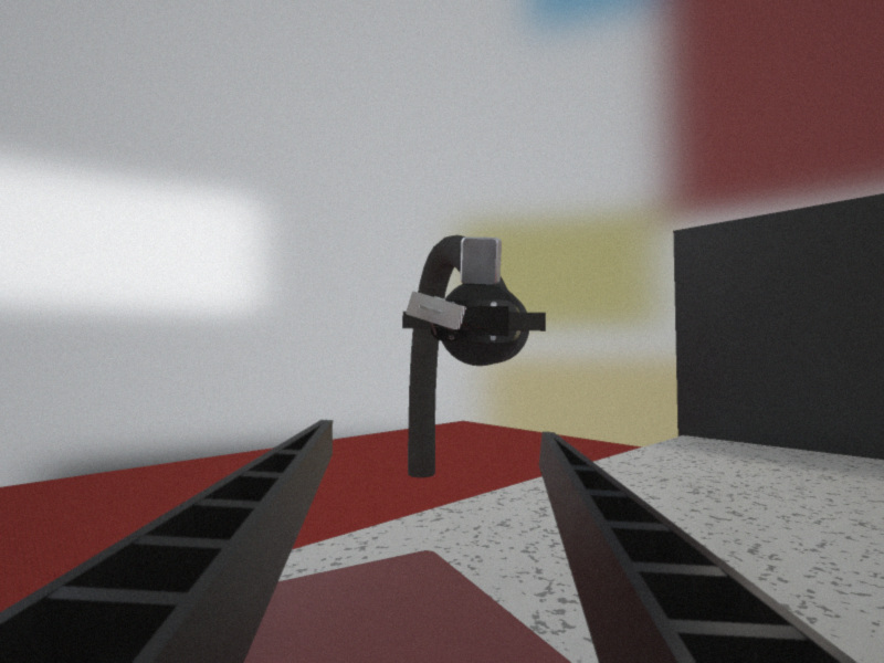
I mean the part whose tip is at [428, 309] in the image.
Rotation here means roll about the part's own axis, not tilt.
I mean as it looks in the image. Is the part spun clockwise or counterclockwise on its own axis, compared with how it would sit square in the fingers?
Clockwise
